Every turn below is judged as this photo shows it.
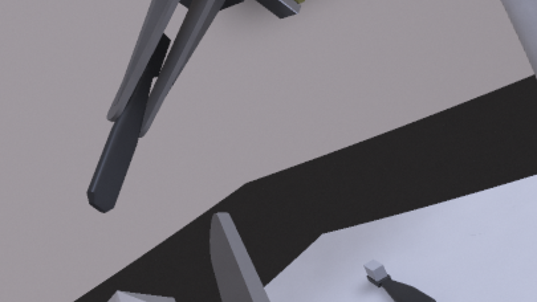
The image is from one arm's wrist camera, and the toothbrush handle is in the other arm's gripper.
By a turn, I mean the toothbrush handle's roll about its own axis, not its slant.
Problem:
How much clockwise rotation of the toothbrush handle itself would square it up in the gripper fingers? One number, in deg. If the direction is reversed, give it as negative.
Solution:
-17

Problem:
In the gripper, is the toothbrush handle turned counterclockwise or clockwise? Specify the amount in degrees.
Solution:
17° clockwise
